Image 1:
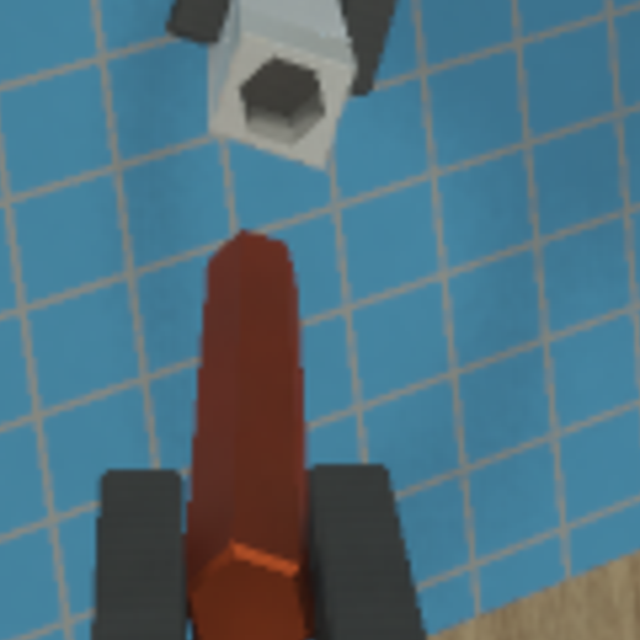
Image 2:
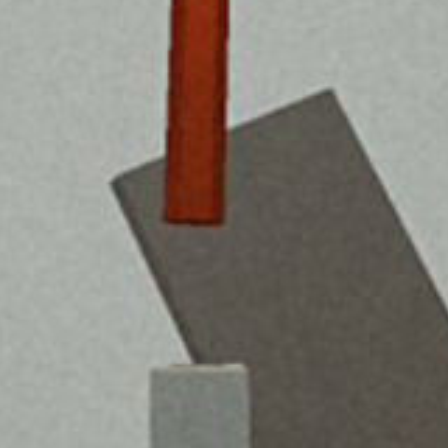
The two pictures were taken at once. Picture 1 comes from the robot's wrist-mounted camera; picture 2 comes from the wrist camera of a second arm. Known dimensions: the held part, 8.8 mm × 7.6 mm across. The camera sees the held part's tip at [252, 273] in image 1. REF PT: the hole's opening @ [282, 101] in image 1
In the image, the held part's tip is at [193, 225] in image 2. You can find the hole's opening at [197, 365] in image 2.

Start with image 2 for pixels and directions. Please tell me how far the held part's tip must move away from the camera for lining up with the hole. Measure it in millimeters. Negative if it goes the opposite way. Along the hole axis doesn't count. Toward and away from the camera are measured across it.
-11.6
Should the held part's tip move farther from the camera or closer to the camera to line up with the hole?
Closer
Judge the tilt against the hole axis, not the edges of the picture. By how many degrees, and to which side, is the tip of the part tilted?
2° to the left
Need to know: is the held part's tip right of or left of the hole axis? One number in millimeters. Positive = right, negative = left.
-0.5
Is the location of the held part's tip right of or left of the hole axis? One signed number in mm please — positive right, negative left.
-0.5
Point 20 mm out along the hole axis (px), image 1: [289, 159]
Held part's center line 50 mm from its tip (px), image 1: [250, 492]
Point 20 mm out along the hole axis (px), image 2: [196, 207]
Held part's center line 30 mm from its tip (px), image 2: [199, 18]
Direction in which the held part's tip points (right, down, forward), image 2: [-0.03, 0.97, -0.24]
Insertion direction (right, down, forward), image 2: [0.00, 0.97, -0.26]
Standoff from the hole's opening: 18.6 mm
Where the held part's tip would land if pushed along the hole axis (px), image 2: [194, 362]
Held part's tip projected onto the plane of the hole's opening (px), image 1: [248, 210]
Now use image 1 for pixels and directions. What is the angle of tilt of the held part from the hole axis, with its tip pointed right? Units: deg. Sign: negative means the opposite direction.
+1
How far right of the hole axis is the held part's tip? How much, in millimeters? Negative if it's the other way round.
-4.4
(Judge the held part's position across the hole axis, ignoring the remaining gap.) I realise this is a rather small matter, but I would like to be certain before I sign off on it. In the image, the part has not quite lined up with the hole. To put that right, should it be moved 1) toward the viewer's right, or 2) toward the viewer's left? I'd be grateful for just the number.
1
